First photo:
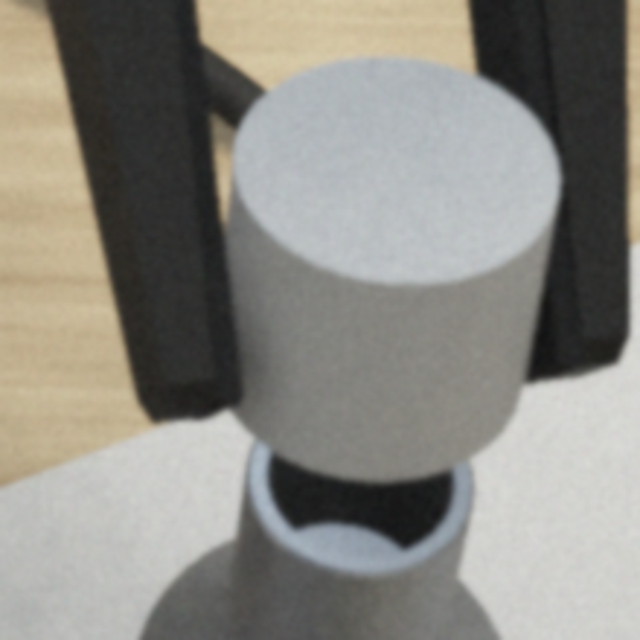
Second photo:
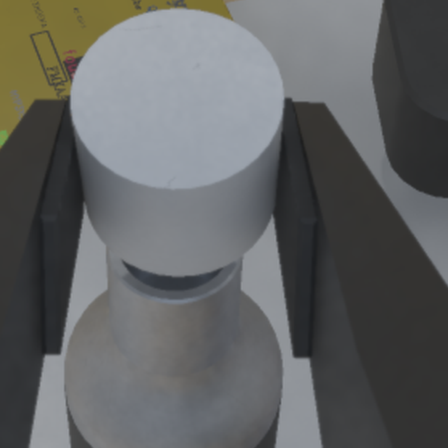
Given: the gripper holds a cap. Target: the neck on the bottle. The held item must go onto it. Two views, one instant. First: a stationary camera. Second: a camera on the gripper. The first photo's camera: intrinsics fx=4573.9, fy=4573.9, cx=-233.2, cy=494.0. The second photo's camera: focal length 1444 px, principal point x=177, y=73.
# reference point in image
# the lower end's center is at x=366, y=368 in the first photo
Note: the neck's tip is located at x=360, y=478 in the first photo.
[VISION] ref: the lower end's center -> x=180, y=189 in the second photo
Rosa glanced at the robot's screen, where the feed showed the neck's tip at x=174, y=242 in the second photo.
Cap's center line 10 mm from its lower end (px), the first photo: x=382, y=261
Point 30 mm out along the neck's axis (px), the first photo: x=410, y=208
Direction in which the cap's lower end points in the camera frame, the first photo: [0.00, 0.66, 0.75]
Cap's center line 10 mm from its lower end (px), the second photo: x=178, y=141
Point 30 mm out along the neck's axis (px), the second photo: x=175, y=65
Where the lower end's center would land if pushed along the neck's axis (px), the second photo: x=179, y=251
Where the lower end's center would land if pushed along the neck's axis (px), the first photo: x=349, y=466

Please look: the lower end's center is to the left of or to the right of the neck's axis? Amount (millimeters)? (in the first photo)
1 mm left

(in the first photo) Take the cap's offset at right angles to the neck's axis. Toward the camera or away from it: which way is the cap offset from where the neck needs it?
Away

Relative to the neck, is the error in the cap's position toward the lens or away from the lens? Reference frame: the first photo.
Away from the lens

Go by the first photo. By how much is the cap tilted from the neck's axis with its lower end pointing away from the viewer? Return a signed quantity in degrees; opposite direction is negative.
-7

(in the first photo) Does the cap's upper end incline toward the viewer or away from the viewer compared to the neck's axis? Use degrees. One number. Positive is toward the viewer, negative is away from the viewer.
-7
